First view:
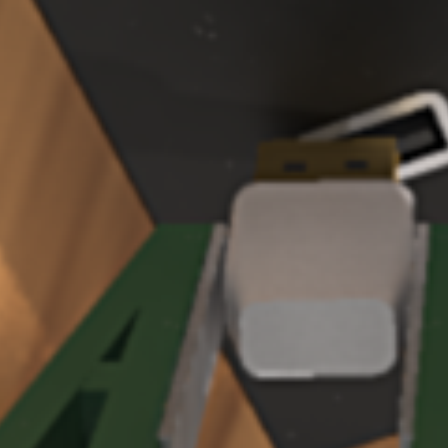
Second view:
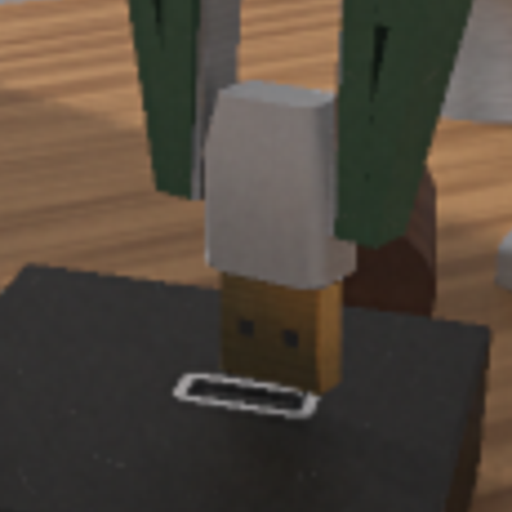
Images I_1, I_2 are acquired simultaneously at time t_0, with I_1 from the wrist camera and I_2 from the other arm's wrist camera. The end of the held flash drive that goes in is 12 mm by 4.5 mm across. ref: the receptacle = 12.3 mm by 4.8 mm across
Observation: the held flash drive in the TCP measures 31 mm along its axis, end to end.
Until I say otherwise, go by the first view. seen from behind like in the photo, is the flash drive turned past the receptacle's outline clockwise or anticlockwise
clockwise

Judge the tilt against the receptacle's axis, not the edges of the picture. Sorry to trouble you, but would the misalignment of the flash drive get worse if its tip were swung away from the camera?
Yes

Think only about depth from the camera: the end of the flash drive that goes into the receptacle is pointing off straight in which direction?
Away from the camera

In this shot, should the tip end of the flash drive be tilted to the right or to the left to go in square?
It should be tilted to the right.

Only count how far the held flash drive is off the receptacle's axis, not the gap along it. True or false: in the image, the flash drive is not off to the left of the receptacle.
False

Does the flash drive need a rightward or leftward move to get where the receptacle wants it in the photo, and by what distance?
Rightward, 4 mm

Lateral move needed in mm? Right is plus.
4 mm
